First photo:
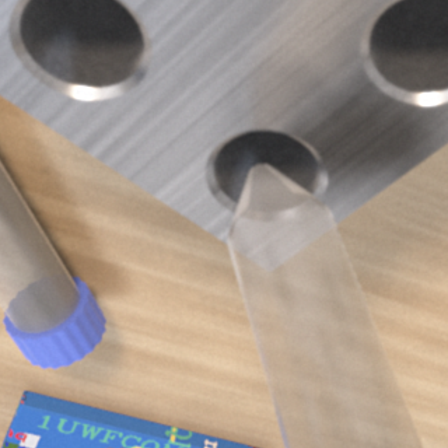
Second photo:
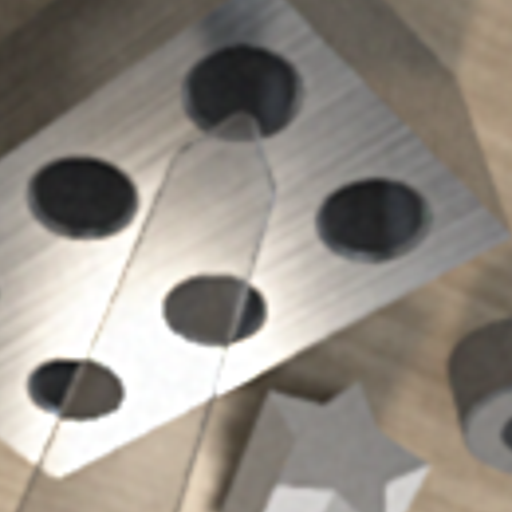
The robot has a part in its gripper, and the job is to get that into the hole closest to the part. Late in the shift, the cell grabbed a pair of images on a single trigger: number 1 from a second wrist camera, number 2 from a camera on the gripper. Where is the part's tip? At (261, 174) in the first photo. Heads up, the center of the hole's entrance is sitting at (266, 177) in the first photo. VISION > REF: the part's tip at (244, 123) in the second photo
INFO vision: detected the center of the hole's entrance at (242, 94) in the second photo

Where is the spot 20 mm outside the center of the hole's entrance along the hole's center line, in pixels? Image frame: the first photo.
(259, 269)
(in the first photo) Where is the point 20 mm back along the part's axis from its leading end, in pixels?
(291, 263)
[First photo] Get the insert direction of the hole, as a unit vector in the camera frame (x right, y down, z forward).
[-0.06, -0.73, 0.68]
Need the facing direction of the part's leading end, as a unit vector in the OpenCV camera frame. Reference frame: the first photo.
[-0.32, -0.70, 0.64]
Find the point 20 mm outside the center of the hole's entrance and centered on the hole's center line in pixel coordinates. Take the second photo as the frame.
(248, 184)
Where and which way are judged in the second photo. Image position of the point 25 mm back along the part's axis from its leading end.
(201, 237)
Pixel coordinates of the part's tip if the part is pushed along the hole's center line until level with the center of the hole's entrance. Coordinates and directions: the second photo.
(243, 111)
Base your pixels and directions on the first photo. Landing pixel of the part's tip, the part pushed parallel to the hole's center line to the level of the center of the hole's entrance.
(262, 162)
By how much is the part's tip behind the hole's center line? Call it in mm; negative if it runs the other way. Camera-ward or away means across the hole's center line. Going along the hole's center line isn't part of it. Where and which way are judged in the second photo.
3
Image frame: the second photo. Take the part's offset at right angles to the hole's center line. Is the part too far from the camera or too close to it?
Too far from the camera, by 3 mm.
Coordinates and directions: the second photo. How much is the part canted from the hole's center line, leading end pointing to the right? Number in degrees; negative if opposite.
15
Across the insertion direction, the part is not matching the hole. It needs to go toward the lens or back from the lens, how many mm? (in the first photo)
Back from the lens, 3 mm.
